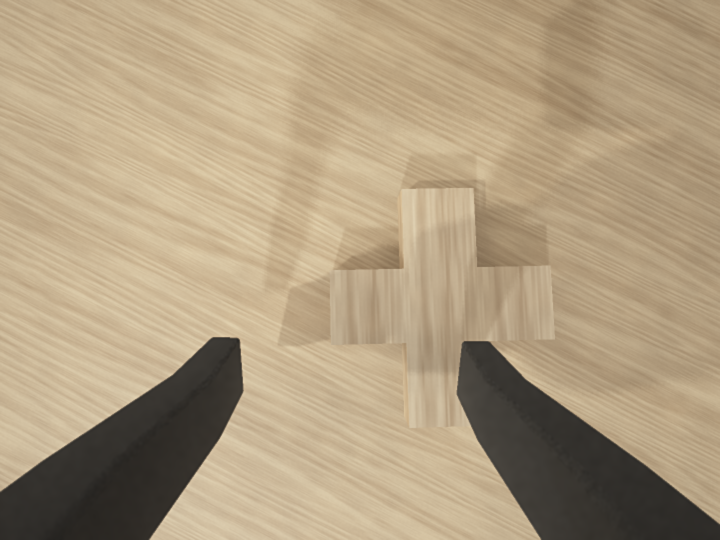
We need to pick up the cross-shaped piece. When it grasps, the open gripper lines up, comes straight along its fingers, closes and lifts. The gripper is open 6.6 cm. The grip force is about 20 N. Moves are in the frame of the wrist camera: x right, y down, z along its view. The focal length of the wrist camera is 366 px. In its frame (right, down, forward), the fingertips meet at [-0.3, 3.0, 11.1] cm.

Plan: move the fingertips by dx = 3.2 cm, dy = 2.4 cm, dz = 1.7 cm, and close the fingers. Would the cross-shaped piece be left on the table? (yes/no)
no
